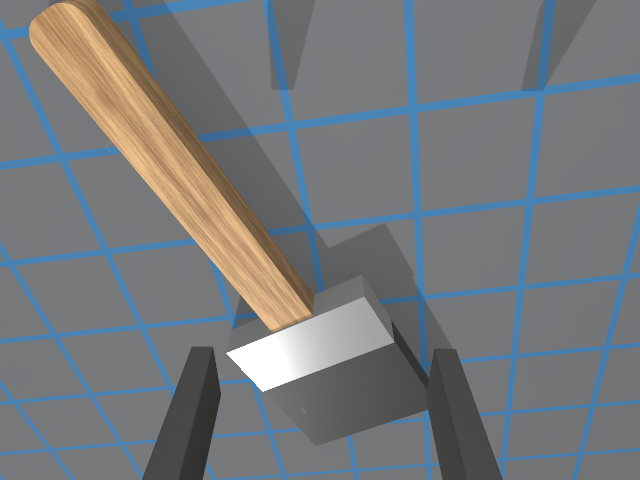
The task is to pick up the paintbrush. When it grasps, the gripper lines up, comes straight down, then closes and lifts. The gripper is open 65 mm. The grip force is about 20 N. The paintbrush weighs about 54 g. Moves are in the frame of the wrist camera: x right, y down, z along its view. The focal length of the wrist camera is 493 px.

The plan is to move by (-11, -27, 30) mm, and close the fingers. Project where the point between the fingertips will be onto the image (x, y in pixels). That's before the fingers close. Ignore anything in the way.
(292, 277)

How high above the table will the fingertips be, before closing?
6 mm

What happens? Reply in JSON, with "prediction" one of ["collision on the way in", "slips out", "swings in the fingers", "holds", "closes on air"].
{"prediction": "holds"}
